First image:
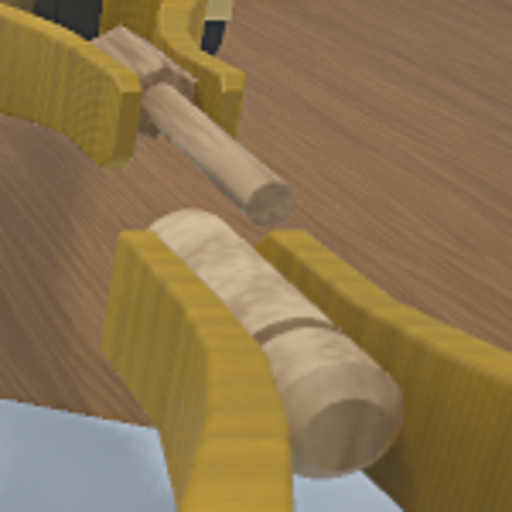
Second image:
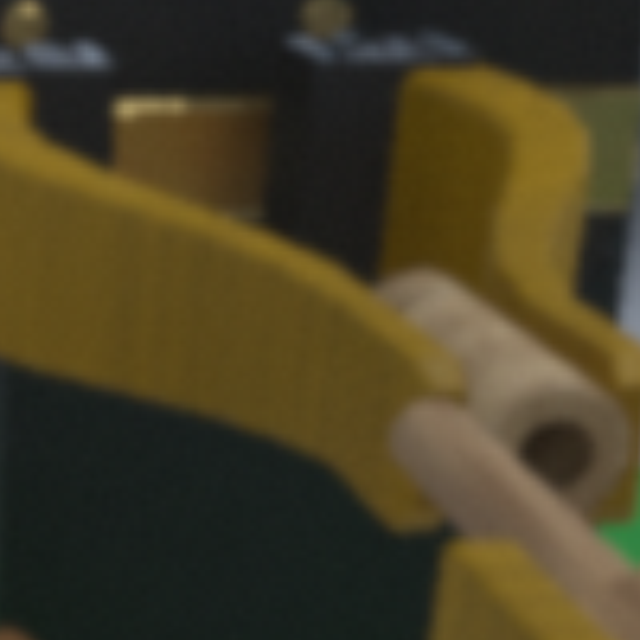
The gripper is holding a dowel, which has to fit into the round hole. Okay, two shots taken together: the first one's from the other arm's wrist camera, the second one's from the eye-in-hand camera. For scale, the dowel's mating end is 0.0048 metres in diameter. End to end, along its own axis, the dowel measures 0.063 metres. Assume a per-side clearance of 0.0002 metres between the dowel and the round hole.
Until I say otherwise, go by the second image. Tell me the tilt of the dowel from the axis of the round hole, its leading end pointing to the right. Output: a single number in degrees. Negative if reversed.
1
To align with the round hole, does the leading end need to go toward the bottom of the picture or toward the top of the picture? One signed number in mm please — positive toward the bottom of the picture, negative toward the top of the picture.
3
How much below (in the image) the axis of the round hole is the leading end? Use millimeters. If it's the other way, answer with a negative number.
-3
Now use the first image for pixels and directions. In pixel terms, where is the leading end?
[271, 204]
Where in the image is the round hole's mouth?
[181, 255]
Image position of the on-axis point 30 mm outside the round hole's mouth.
[99, 165]
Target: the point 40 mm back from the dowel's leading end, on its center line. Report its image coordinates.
[158, 101]
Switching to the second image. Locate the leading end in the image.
[430, 436]
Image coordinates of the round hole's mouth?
[555, 456]
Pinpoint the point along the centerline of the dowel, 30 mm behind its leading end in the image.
[585, 590]
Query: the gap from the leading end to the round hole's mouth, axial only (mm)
6 mm
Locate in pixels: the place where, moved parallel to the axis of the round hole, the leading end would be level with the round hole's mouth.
[403, 411]
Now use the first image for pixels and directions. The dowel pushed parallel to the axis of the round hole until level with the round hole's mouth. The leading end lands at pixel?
[295, 224]
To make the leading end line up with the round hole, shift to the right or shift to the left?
Left
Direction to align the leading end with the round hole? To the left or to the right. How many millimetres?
Left, 10 mm
